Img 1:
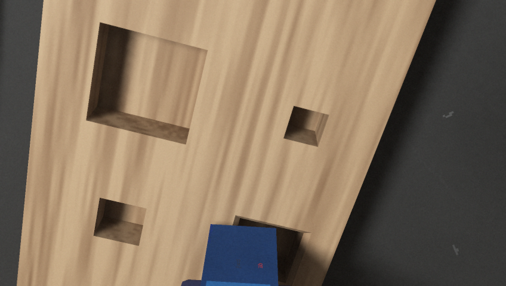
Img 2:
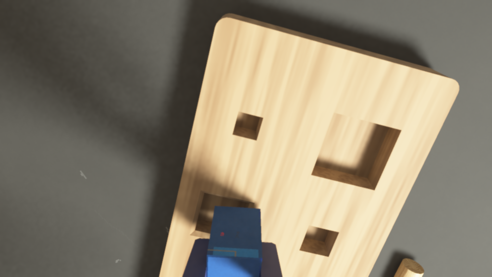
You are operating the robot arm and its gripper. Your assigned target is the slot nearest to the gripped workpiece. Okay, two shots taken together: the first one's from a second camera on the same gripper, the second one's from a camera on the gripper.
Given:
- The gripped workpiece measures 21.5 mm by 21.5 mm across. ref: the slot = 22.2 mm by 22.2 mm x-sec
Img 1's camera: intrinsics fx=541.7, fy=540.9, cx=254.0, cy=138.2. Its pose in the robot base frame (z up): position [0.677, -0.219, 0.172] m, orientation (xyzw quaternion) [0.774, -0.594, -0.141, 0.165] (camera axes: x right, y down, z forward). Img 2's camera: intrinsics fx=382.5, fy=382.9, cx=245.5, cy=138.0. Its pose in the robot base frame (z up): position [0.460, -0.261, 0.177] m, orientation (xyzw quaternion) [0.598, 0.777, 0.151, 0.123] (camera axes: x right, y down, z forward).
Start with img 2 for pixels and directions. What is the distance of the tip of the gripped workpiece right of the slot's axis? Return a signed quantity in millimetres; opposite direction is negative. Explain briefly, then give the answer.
Tip at (236, 225), slot at (221, 219)
Gap along the axis ≈ 1.7 mm
Pushed straight in, it lands at (236, 223)
Its miss has a component of 15.6 px right
Scale that way ≈ 2.07 px/mm
Offset = 15.6 / 2.07 = 7.5 mm
Answer: 7.5
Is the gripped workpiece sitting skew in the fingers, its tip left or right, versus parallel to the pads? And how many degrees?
0°
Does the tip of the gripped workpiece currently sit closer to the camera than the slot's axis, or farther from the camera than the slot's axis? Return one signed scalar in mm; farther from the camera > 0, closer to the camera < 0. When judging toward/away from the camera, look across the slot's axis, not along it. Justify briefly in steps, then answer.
Img 2: tip at (236, 225), slot at (221, 219)
Img 1: tip at (241, 252), slot at (263, 255)
Let g be the gap along the axis, d the offset away from img 2's camera, and s the offset to the right in img 2
s ≈ 7.5 mm
In img 2 it looks 2.1 mm out along the axis: 0.57 g + 0.82 d - 0.03 s = 2.1
In img 1 it looks -0.8 mm out along the axis: 0.6 g - 0.79 d - 0.07 s = -0.8
Solving: g = 1.7 mm, d = 1.6 mm
Answer: 1.6
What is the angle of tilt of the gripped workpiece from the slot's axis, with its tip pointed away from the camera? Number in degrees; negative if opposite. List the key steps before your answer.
If it were straight, the gripped workpiece would be seen about 35° from end-on
It's seen about 37° from end-on
Its back end leans 37 - 35 = 2° farther from the camera, so its tip points closer to the camera
Answer: -2
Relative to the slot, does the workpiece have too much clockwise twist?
No.
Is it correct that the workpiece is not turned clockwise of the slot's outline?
Yes
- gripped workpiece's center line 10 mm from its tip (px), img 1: (240, 270)
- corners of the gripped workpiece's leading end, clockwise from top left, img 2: (215, 206), (259, 208), (256, 243), (214, 241)
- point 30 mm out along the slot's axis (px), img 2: (216, 261)
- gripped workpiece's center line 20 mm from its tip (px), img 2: (234, 253)
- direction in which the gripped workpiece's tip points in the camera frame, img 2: [0.02, -0.40, 0.92]
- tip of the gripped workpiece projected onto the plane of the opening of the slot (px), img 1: (241, 249)
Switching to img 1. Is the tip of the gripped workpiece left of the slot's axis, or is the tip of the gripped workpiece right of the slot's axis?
left
